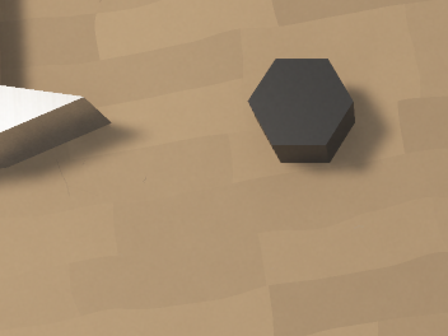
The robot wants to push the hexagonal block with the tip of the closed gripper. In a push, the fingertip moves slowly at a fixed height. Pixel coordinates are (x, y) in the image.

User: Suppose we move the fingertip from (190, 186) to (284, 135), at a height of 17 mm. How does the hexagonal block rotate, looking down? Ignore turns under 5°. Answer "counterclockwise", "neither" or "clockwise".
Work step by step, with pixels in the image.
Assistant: In the image, it goes mostly right.
The center of mass is at (303, 112). Projected to the push's height, it's at (301, 105).
The push's line passes below the center of mass.
Pushing right, below the center of mass, turns it counterclockwise.
Answer: counterclockwise
